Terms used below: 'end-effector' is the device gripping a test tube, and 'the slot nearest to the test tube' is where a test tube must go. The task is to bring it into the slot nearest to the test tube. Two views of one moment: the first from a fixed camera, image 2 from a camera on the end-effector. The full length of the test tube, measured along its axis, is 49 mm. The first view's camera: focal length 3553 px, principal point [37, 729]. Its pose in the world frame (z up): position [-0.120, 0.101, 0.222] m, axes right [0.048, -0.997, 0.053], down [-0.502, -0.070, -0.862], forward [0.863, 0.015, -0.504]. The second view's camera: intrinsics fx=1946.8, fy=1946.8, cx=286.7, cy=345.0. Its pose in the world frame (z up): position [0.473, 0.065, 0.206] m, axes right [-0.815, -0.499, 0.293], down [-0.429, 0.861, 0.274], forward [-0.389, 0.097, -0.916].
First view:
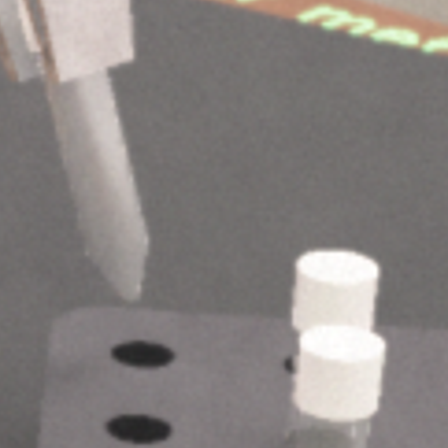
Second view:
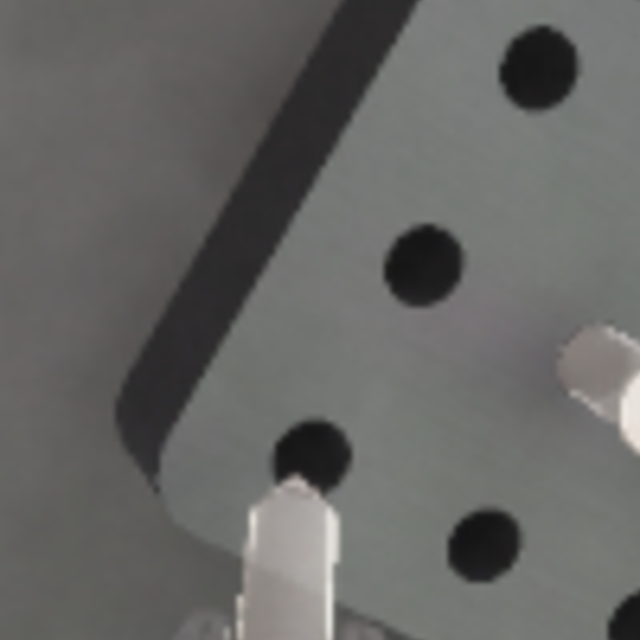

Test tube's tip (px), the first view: [131, 299]
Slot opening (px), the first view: [143, 354]
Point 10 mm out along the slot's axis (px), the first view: [147, 293]
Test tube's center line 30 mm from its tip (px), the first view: [82, 106]
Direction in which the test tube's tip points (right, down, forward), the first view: [0.25, 0.92, 0.29]
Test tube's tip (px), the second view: [296, 486]
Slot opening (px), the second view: [311, 459]
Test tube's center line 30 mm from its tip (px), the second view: [284, 635]
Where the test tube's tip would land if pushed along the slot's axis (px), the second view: [277, 464]
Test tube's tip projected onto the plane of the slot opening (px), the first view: [127, 344]
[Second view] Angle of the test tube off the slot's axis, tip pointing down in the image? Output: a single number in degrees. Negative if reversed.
-9
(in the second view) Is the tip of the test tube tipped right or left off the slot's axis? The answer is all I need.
Right
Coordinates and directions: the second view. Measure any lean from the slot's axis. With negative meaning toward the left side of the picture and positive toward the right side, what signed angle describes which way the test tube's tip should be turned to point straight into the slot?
-19°
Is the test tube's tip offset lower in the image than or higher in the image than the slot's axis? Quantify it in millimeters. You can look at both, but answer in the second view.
Lower, 0.2 mm
